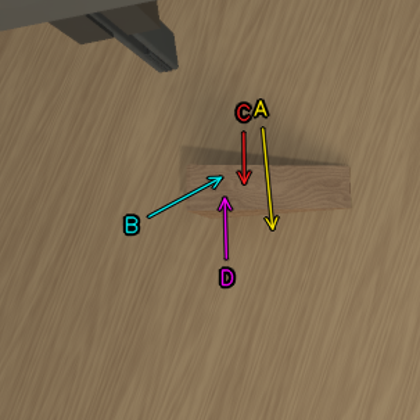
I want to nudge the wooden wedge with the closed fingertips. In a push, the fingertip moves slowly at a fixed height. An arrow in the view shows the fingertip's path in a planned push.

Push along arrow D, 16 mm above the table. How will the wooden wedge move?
It slides, and turns clockwise by about 20° (seen from above).

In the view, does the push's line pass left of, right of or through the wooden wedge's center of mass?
Left of it

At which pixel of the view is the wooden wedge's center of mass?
(254, 190)

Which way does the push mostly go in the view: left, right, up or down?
up
